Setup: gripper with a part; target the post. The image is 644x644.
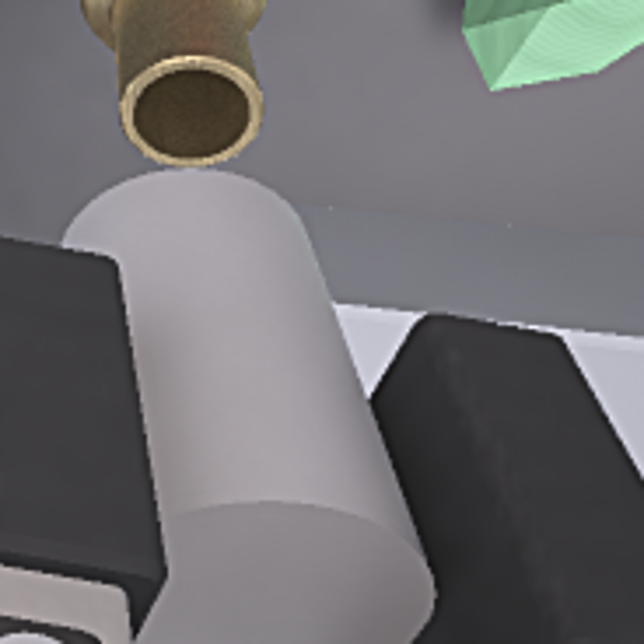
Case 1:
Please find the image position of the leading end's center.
(180, 259)
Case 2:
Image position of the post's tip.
(191, 115)
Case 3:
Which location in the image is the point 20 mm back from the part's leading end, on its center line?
(243, 536)
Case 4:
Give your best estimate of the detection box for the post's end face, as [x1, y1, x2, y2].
[120, 58, 264, 168]
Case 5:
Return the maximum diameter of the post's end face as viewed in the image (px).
144 px
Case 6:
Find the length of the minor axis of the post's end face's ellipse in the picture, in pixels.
111 px
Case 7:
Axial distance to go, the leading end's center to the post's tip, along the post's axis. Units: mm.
15.1 mm
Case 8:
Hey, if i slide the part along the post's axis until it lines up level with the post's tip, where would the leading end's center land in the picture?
(164, 121)
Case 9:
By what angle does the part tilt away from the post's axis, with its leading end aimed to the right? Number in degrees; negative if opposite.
-4
